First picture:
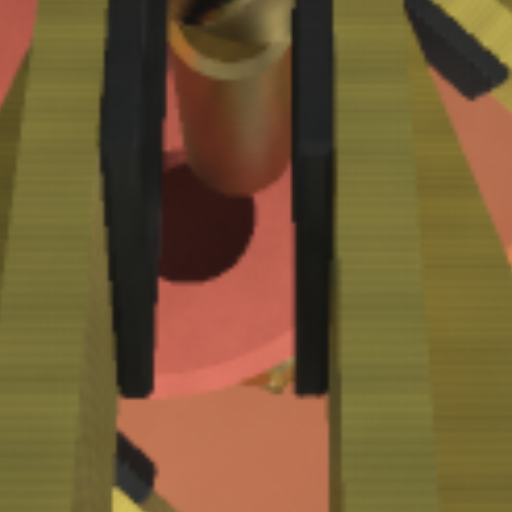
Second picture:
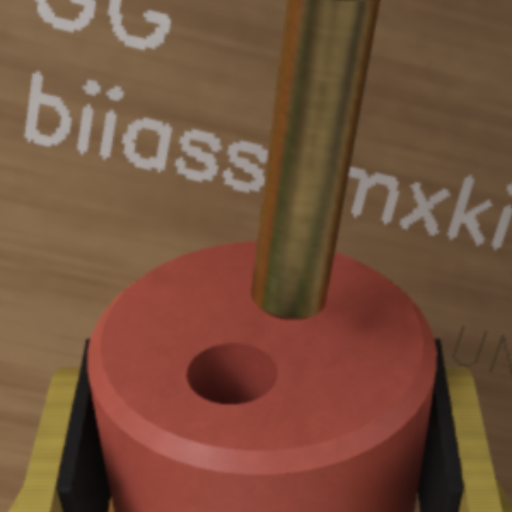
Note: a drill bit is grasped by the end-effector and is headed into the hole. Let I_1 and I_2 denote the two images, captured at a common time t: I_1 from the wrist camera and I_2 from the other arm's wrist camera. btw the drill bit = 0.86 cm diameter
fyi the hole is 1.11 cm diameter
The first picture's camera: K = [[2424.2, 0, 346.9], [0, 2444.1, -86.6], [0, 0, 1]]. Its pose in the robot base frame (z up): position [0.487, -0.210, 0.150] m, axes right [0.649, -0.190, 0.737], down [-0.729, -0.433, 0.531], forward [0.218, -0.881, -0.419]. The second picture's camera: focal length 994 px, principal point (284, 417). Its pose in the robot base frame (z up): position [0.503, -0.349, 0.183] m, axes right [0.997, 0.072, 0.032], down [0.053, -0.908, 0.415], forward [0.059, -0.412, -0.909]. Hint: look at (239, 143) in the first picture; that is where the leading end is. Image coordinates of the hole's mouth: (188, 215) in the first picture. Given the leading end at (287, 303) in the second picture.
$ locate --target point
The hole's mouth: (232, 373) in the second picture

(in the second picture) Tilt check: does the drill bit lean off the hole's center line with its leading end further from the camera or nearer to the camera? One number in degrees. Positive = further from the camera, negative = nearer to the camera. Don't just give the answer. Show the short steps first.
If it were straight, the drill bit would be seen about 52° from end-on
It's seen about 59° from end-on
Its tail end leans 59 - 52 = 7° further from the camera, so its leading end points nearer to the camera
So: -7
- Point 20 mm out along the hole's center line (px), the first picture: (179, 204)
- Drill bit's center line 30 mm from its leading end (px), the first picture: (232, 35)
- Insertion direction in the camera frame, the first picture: [-0.03, 0.16, 0.99]
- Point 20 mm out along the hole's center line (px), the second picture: (225, 235)
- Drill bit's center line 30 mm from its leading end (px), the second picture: (327, 37)
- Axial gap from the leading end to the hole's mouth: 10.6 mm
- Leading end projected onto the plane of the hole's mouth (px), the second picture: (287, 372)
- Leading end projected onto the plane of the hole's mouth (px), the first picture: (241, 152)

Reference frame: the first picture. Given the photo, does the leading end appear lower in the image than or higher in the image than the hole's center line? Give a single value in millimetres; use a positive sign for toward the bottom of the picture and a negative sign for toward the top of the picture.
-5.1

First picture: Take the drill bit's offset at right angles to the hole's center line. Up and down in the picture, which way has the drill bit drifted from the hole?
Up
